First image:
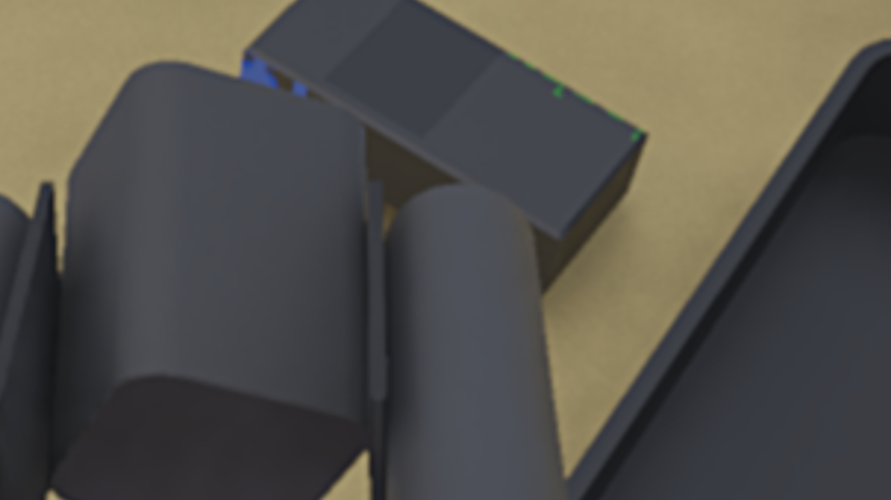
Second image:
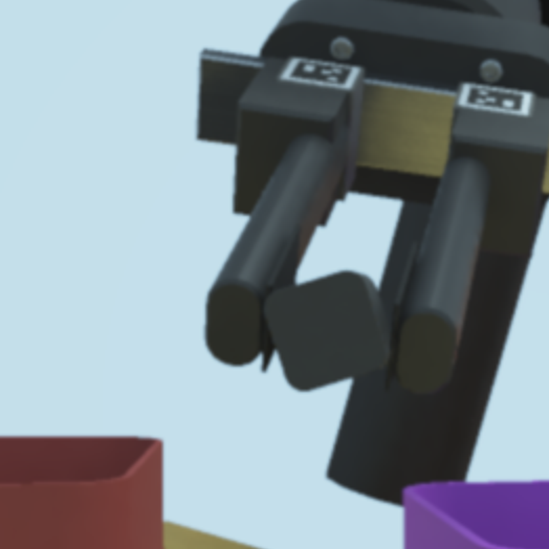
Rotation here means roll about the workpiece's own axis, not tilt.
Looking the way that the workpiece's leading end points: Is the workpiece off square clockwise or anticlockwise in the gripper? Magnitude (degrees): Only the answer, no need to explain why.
clockwise, 26°

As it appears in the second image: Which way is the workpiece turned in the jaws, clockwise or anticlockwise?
anticlockwise

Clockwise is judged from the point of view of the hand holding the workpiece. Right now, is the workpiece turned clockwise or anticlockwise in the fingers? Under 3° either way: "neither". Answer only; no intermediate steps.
clockwise

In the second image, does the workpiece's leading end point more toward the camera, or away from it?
toward
